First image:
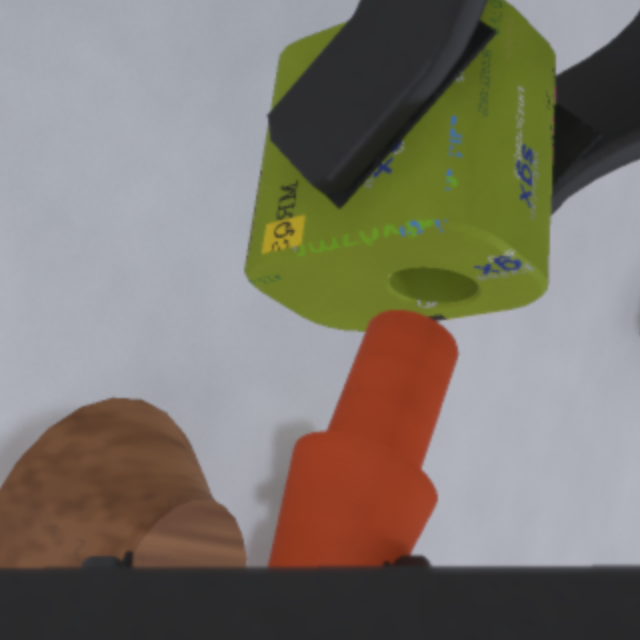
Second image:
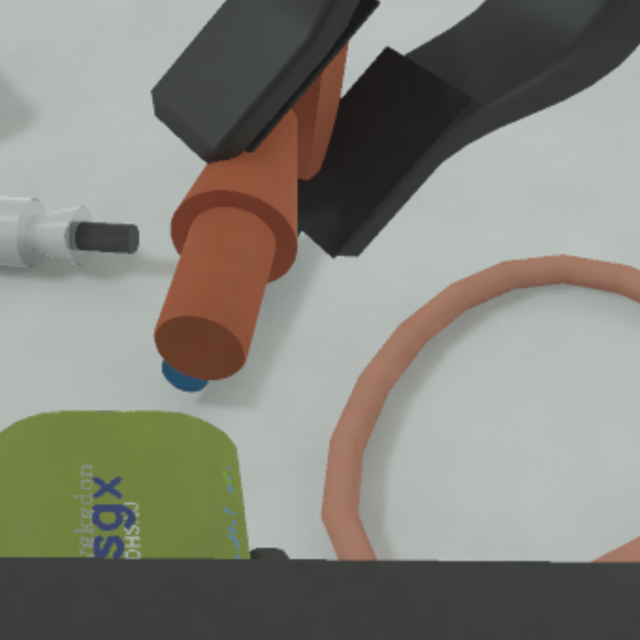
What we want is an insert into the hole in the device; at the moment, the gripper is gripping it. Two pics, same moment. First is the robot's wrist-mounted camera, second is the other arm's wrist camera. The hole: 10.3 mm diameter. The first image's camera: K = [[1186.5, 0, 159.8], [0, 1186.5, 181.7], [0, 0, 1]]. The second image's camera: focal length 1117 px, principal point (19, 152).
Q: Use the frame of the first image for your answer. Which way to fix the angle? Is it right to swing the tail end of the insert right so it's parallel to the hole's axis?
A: Yes

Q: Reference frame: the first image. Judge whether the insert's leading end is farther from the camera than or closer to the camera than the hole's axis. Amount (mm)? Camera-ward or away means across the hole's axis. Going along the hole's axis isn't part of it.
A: 13 mm closer

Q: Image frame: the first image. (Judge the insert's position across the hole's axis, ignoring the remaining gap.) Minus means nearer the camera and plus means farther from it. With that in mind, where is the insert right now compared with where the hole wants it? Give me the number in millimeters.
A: -13 mm

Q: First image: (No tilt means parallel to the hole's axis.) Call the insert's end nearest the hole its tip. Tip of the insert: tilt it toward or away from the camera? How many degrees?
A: Toward, 13°

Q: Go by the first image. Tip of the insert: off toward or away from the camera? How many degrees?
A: Away, 13°
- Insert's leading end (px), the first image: (413, 338)
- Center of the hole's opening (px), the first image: (432, 287)
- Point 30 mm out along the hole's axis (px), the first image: (411, 544)
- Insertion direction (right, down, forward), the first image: [0.18, -0.87, 0.46]
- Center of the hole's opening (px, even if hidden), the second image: (87, 484)
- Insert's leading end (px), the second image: (198, 348)
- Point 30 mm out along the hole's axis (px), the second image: (86, 261)
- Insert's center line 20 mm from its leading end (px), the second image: (237, 222)
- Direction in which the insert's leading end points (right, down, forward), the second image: [-0.34, 0.60, -0.72]
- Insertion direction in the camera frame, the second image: [-0.05, 0.66, -0.75]
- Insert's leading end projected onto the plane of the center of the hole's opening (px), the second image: (208, 448)
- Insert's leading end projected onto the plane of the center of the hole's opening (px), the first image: (422, 237)
